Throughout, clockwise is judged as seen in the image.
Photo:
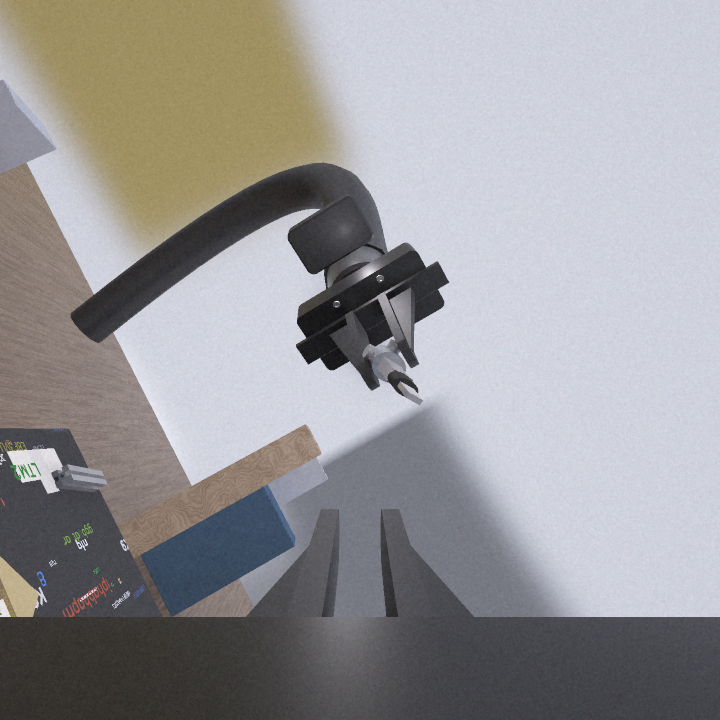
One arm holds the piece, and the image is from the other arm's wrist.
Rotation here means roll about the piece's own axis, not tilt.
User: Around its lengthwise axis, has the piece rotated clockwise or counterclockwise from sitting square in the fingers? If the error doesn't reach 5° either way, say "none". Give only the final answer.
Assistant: Counterclockwise
